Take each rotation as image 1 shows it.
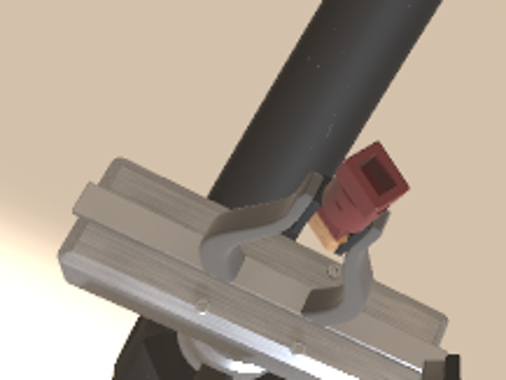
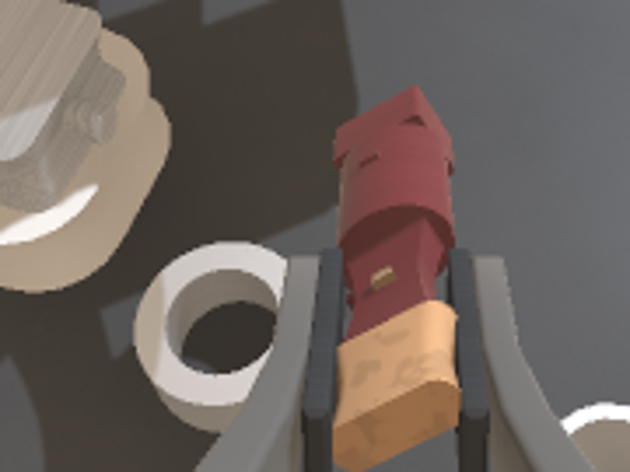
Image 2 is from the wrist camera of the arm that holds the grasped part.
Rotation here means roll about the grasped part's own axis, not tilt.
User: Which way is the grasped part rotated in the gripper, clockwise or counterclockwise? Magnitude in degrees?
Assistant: clockwise, 31°
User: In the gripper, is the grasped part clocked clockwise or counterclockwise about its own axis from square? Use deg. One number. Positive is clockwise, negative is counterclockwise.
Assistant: +31
